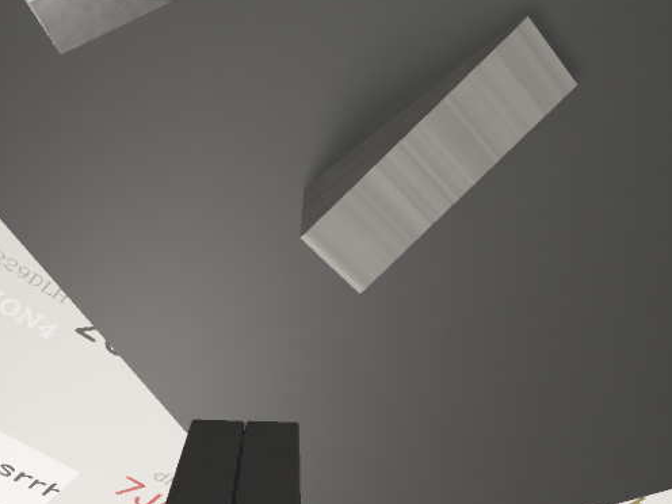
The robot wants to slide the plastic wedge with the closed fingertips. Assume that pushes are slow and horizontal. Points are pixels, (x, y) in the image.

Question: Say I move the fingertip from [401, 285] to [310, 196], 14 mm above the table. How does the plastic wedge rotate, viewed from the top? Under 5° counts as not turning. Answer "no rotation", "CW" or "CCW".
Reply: CW
